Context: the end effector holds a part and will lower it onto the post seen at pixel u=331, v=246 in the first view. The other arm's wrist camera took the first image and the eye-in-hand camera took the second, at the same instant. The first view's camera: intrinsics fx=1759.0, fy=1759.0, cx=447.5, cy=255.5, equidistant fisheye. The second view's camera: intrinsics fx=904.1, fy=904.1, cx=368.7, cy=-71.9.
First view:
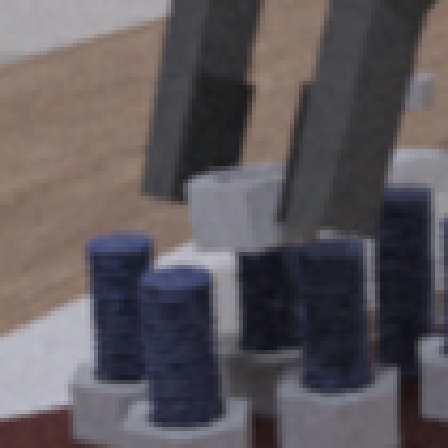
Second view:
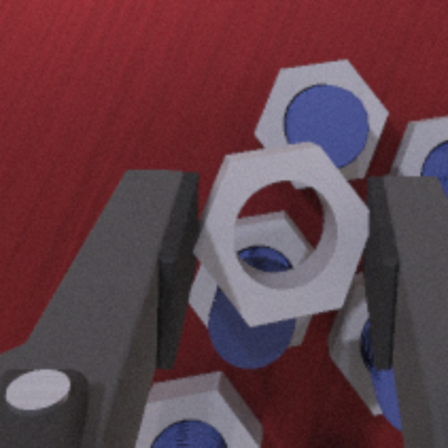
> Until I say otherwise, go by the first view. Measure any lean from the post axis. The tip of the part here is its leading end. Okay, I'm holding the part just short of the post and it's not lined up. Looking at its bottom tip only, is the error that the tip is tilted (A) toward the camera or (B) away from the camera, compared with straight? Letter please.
A
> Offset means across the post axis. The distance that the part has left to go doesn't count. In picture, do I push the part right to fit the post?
Yes
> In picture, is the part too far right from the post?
No
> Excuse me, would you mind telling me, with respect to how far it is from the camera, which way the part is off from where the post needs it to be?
Too near the camera
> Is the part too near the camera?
Yes
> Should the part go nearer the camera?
No
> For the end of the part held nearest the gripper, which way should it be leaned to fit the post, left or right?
right
